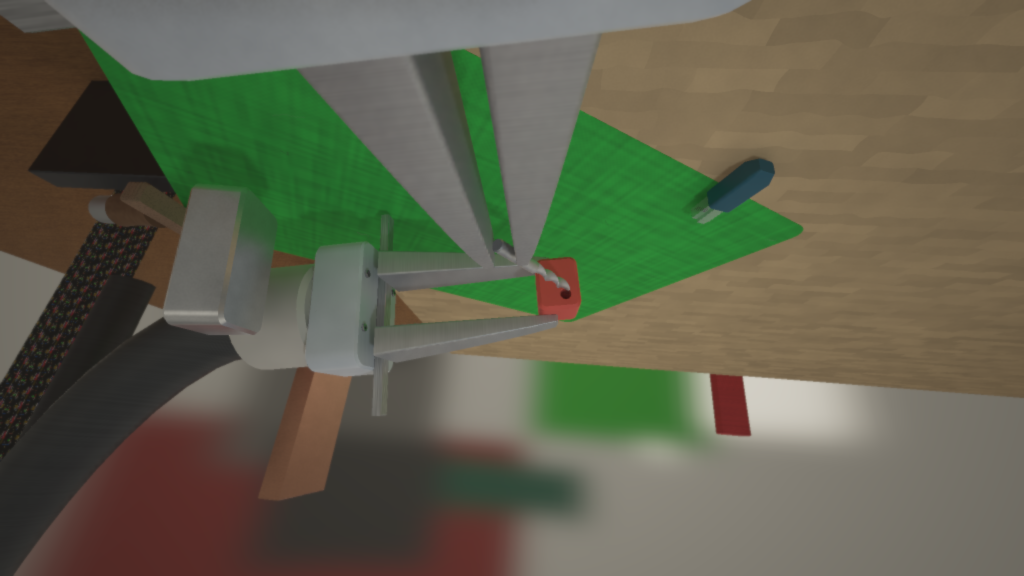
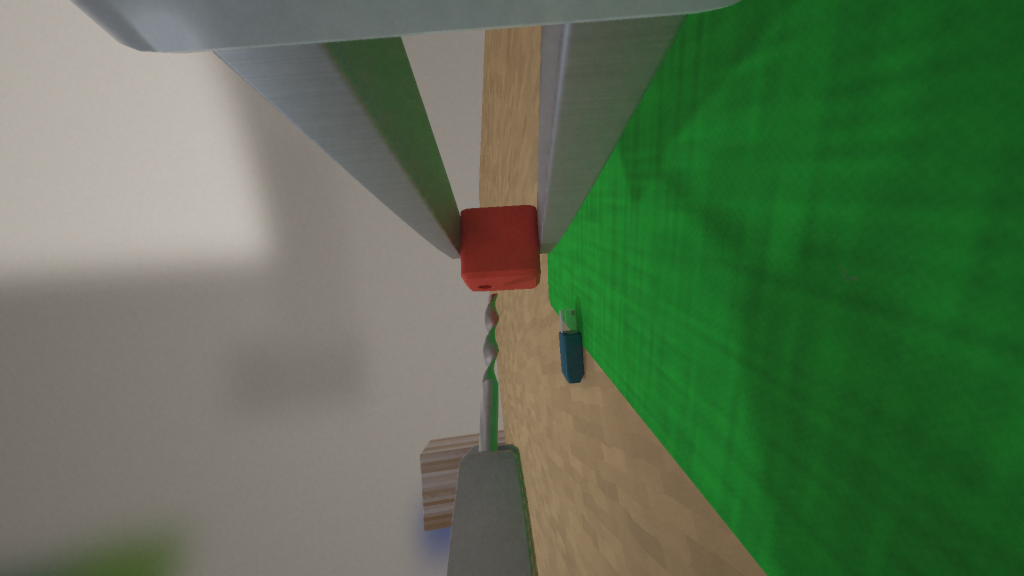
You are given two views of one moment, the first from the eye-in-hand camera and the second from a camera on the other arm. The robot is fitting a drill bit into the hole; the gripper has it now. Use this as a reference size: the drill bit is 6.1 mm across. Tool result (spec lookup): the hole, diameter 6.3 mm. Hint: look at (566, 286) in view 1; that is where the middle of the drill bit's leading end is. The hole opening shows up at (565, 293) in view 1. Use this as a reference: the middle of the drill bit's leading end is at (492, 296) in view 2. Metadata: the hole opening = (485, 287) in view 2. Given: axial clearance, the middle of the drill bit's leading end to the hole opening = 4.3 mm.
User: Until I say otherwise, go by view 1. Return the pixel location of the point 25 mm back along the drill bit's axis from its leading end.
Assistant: (547, 275)
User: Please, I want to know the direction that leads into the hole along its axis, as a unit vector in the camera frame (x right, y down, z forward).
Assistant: [0.07, 0.31, 0.95]
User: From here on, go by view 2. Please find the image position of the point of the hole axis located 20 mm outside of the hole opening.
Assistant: (487, 333)
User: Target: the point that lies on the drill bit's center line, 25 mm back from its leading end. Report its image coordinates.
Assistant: (491, 346)
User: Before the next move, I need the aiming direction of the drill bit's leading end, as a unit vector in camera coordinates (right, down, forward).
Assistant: [-0.01, -0.75, 0.66]
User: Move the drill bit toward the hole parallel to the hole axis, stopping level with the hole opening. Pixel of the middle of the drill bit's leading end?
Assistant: (492, 287)
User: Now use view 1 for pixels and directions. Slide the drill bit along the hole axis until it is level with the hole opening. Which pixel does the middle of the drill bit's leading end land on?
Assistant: (565, 289)
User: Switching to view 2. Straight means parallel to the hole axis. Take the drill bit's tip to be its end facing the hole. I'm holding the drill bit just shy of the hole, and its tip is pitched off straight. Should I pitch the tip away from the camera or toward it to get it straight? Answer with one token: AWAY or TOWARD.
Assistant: TOWARD
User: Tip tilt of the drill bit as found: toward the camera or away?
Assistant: As found, the tip is tilted 27° away from the camera.
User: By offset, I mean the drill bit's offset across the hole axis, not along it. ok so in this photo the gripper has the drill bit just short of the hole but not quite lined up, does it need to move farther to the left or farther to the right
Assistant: farther to the left
